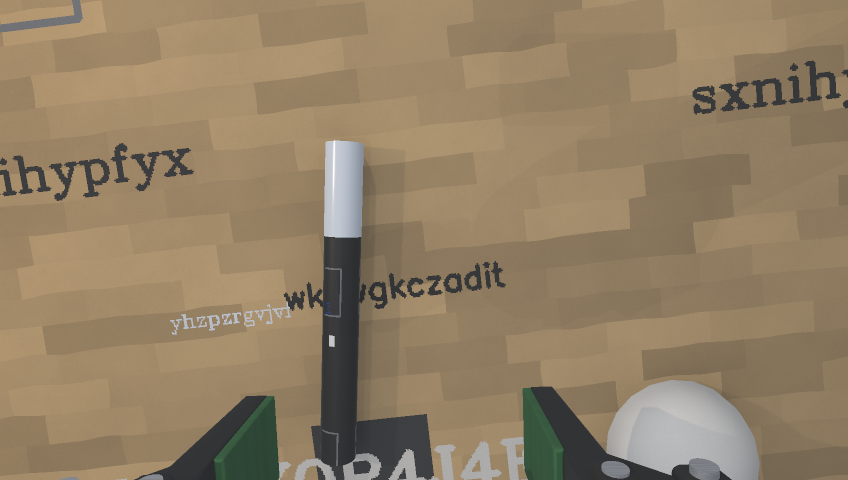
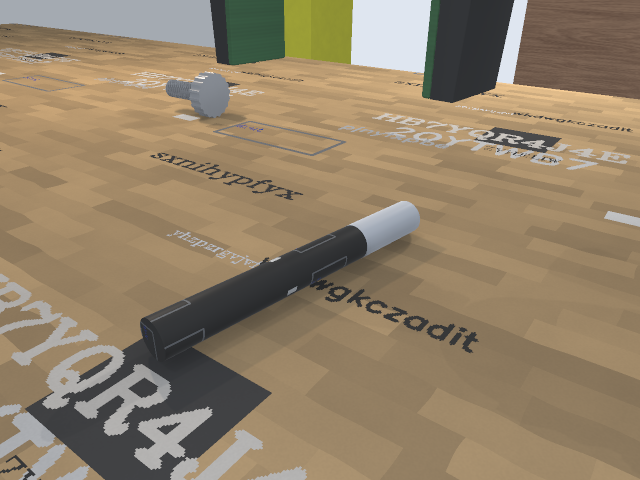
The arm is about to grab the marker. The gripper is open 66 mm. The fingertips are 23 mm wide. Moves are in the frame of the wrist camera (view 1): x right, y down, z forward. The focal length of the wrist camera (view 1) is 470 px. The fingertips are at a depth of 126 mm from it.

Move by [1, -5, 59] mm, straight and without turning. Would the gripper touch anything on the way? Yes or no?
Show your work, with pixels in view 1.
Path of the gripper's tip: [399, 432] to [409, 359]
Height above the table: 91 mm to 32 mm
Nothing is in the way.
Answer: No

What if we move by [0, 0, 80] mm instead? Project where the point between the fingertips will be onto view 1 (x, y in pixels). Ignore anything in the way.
[409, 358]

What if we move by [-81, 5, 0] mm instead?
[96, 452]
